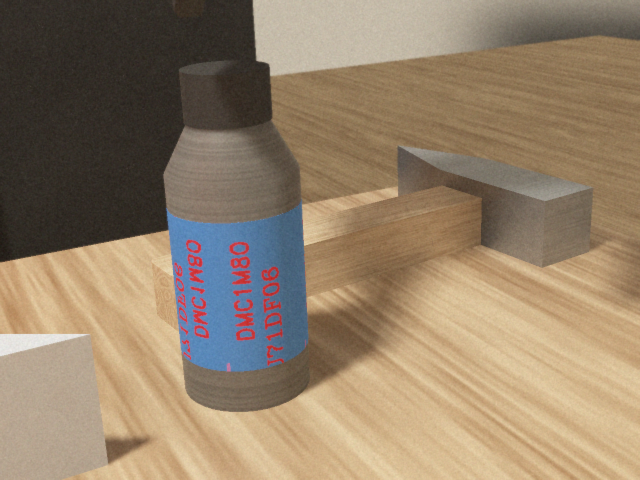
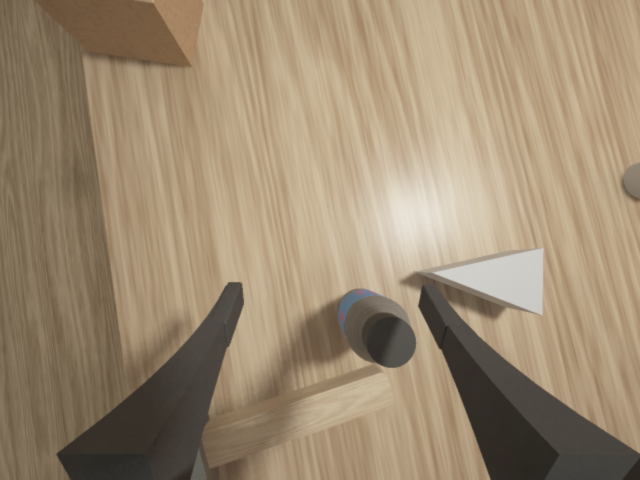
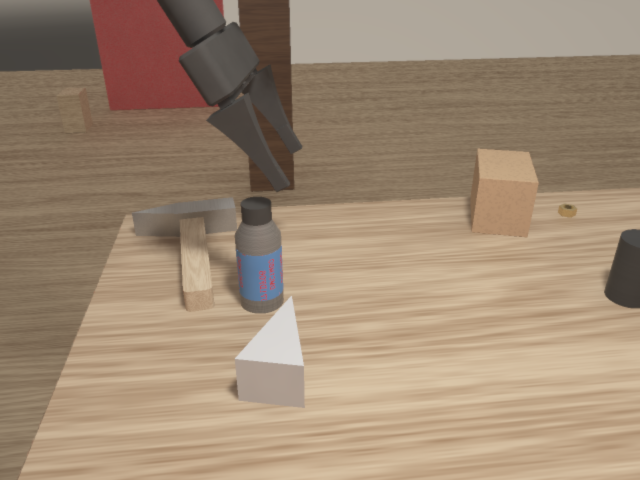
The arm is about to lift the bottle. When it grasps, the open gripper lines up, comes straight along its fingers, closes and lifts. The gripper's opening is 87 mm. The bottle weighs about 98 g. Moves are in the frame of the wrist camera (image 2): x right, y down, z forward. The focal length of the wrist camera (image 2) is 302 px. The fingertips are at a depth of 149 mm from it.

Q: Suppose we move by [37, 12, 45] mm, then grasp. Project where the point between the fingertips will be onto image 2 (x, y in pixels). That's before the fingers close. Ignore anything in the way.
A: [387, 301]

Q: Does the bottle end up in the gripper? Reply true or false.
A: true
